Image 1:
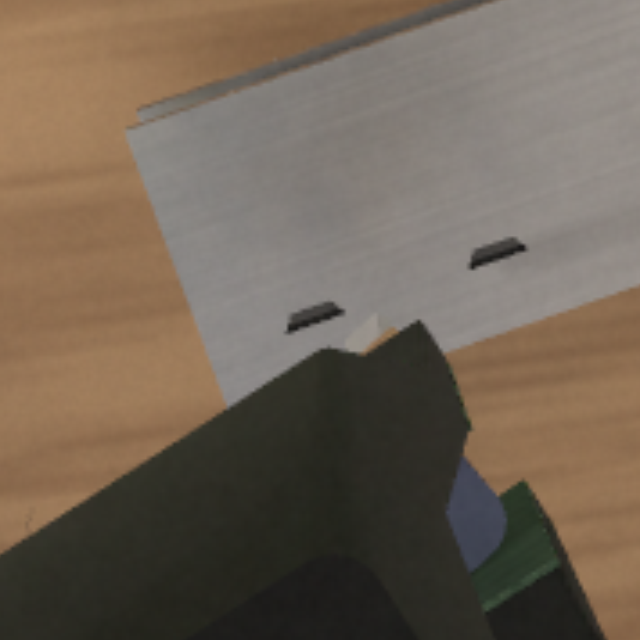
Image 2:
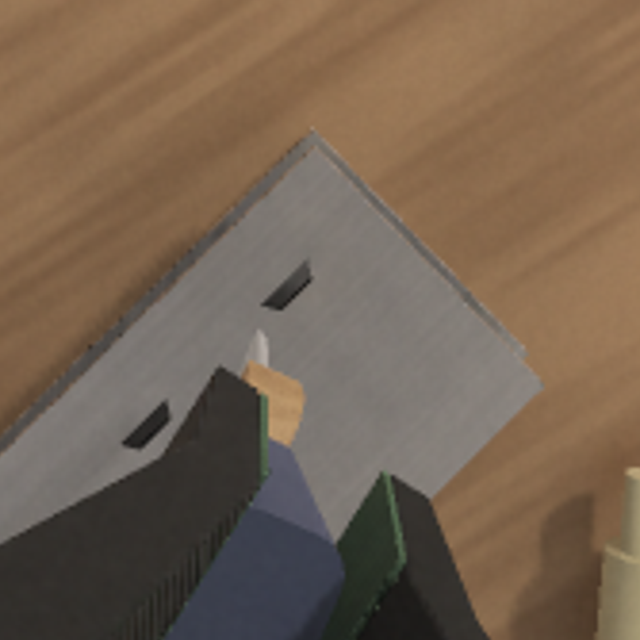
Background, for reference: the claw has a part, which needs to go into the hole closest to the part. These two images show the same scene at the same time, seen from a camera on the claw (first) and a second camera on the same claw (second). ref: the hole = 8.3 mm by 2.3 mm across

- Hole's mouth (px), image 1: (313, 315)
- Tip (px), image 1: (364, 331)
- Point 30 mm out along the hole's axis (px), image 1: (316, 407)
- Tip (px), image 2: (252, 355)
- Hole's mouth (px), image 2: (290, 289)
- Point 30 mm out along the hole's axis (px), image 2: (289, 362)
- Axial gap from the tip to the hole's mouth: 12.5 mm
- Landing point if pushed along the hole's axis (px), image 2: (255, 325)
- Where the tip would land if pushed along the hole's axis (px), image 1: (359, 298)
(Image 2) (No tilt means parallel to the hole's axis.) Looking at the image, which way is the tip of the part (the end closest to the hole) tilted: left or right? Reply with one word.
left
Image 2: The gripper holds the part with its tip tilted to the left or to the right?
The tip is tilted to the left.
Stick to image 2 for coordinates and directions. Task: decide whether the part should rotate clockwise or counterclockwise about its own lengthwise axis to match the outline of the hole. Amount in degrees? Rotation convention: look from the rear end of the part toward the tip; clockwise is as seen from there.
22 degrees clockwise
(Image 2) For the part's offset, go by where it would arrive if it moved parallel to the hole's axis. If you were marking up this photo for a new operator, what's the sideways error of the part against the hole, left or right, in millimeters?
Left, 4.2 mm
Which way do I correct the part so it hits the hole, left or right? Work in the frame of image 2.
right
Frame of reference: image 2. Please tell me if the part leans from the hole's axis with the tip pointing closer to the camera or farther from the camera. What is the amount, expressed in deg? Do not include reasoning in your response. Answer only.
3 degrees closer
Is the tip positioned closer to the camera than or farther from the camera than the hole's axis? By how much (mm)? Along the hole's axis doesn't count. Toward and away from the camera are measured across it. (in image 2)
4.8 mm farther
